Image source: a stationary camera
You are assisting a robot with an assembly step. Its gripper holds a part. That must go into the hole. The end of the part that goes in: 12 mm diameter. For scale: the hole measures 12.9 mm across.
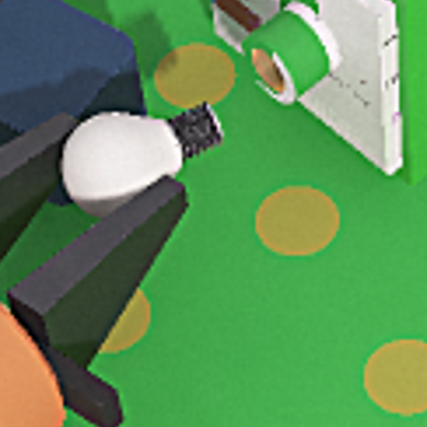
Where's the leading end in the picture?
(214,122)
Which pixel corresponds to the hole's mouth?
(268,70)
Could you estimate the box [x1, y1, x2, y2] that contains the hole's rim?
[251, 48, 286, 92]
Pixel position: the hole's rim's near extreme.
(276,64)
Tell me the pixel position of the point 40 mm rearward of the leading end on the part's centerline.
(70,188)
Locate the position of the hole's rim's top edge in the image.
(252,49)
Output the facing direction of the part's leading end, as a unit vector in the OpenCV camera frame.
[0.89, -0.44, 0.15]
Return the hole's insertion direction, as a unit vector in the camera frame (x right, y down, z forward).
[0.71, -0.64, 0.29]
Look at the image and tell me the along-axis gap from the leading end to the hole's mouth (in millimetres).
18.4 mm
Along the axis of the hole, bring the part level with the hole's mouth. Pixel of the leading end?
(268,81)
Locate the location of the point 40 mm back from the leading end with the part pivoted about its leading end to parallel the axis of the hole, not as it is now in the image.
(95,216)
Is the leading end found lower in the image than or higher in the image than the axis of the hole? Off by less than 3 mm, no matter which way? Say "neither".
neither
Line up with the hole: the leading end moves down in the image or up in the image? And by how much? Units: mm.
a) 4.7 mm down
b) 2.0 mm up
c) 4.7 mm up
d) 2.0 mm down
b
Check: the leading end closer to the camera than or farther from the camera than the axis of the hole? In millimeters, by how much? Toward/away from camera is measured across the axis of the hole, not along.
Hard to tell from this view: probably between 1.0 mm farther and 11.0 mm farther. A closer look or another angle would help.
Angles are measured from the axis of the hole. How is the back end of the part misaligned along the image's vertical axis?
Tilted up
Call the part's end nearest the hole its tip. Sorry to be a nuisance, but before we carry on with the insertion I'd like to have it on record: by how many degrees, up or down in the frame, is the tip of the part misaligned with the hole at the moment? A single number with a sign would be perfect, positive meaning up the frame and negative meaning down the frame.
-12.9°
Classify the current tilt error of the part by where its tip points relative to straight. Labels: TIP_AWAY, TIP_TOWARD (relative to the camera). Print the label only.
TIP_TOWARD
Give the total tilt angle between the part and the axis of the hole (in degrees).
17.2 deg
